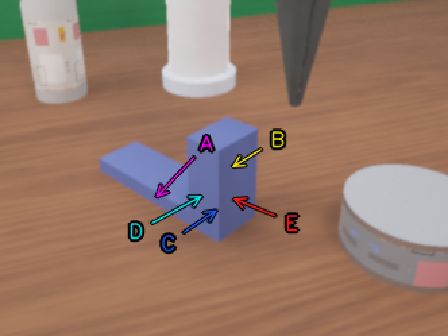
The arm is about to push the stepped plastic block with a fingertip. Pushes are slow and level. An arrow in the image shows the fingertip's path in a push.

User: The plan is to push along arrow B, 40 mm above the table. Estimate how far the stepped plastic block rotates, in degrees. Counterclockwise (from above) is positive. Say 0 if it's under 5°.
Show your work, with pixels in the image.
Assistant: The push goes from (260, 149) to (233, 166).
In the image, it goes mostly left.
The center of mass is at (194, 178). Projected to the push's height, it's at (194, 159).
The push's line passes below the center of mass.
Pushing left, below the center of mass, turns it clockwise.
Answer: -13
